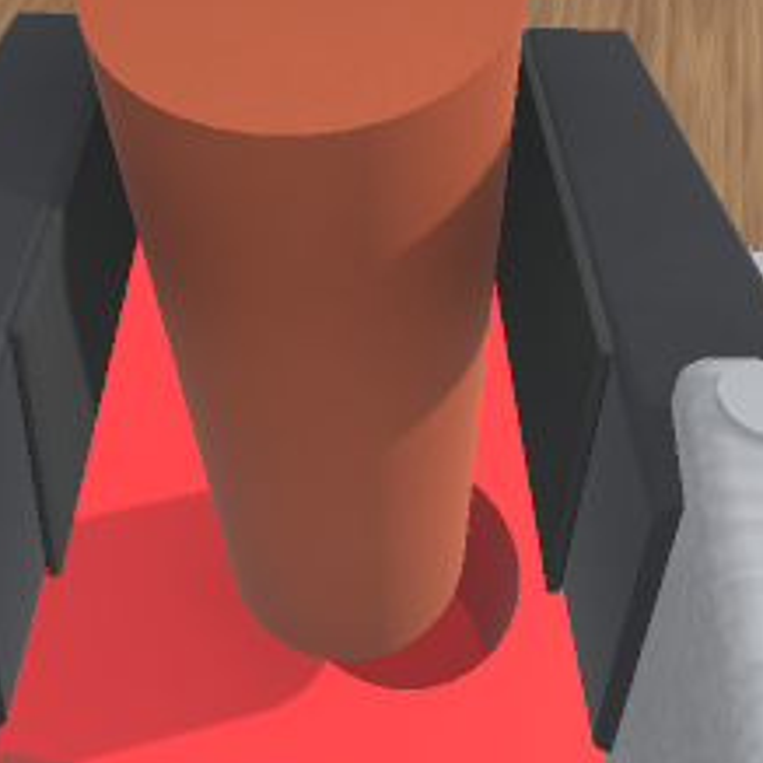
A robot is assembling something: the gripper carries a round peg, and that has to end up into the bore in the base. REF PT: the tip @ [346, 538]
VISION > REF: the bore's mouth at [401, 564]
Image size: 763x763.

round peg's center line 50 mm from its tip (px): [328, 316]
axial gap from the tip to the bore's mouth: 8.7 mm
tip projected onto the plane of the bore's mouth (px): [343, 566]
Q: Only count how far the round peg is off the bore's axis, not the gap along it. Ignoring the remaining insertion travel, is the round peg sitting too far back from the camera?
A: No.
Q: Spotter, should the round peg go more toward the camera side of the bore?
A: No
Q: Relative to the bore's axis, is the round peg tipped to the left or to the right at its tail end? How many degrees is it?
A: left, 4 deg
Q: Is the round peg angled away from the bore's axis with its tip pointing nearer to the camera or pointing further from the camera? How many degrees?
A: further, 1 deg
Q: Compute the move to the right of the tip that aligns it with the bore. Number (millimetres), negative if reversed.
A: 7.2
